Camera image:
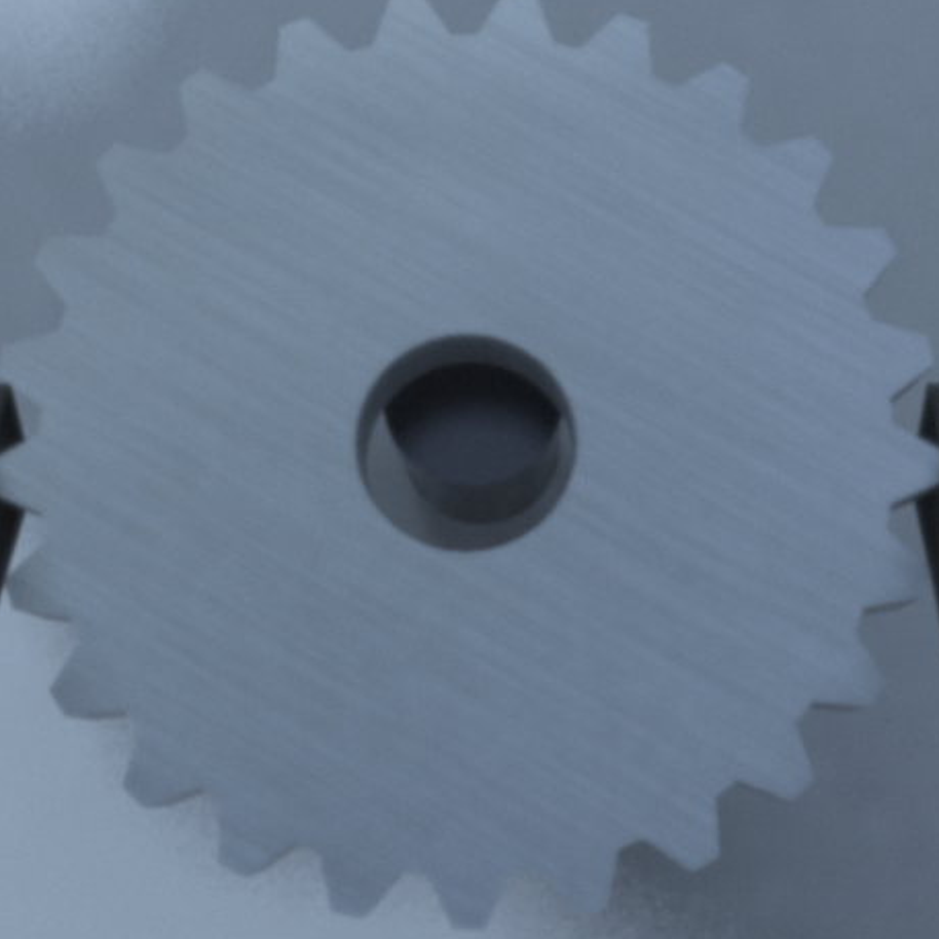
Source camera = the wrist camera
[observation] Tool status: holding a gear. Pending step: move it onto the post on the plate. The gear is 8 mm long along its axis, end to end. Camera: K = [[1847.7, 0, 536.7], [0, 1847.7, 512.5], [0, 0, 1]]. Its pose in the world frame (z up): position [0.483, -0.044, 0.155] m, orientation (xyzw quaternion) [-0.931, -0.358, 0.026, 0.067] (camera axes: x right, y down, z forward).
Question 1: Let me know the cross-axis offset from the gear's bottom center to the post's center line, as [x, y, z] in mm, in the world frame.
[-4.0, 4.3, 0.0]
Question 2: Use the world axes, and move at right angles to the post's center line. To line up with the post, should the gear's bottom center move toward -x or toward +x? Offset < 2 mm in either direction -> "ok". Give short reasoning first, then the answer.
Move to the right ≈ -0.1 mm, along [0.74, 0.67, 0.00]
Move toward the bottom of the picture ≈ -5.9 mm, along [0.67, -0.74, 0.00]
x: -0.1 × 0.74 + -5.9 × 0.67 = -4.0 mm
=> -x
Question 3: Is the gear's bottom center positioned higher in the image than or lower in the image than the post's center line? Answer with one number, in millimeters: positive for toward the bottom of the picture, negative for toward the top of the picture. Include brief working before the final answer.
Bottom at (470, 463), post at (472, 395)
Gap along the axis ≈ 5.3 mm
Pushed straight on, it lands at (473, 476)
Its miss has a component of 81.2 px toward the bottom of the picture
Scale that way ≈ 13.82 px/mm
Offset = 81.2 / 13.82 = 5.9 mm
=> 5.9
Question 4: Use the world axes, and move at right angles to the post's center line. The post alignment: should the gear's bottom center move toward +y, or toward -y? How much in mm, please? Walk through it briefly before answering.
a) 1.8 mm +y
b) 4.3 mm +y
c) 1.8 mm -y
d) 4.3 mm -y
Move to the right ≈ -0.1 mm, along [0.74, 0.67, 0.00]
Move toward the bottom of the picture ≈ -5.9 mm, along [0.67, -0.74, 0.00]
y: -0.1 × 0.67 + -5.9 × -0.74 = 4.3 mm
=> b
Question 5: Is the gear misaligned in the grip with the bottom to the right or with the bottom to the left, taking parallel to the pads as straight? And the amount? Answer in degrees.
0°
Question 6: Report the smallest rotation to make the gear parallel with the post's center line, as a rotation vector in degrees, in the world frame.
[0, 0, 0]
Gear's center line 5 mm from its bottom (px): (467, 450)
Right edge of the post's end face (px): (563, 395)
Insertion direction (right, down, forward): [0.00, 0.14, 0.99]
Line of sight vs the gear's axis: 10°
